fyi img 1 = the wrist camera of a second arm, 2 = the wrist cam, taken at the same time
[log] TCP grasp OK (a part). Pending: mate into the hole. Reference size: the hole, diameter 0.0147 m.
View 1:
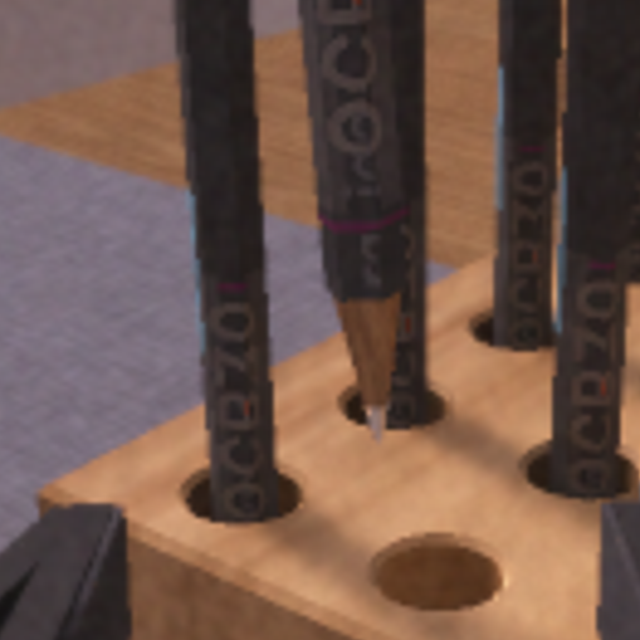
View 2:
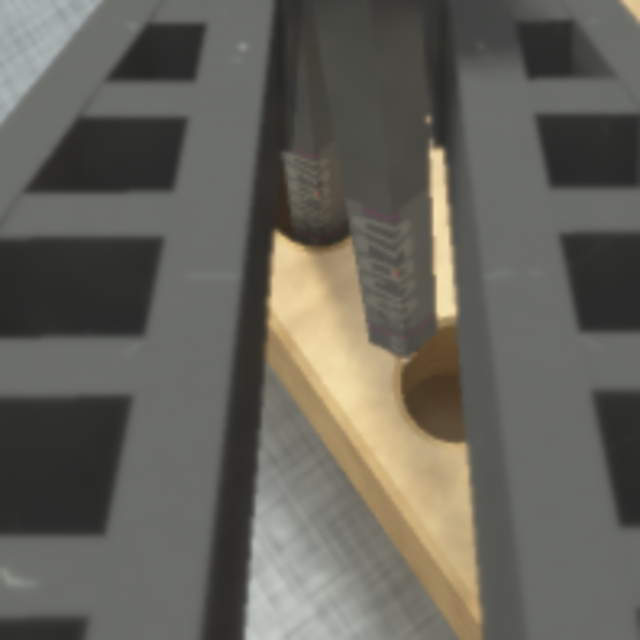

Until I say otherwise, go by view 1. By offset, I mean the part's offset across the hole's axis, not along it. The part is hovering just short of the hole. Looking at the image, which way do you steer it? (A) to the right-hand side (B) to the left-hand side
A
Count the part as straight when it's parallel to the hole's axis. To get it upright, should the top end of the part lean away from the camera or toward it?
toward
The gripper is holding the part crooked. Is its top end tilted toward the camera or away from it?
away
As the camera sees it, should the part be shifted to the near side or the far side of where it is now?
the far side
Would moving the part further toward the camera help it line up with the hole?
No
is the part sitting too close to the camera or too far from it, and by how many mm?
too close to the camera, 2.6 mm
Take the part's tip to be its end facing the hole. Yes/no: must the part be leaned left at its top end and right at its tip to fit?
no
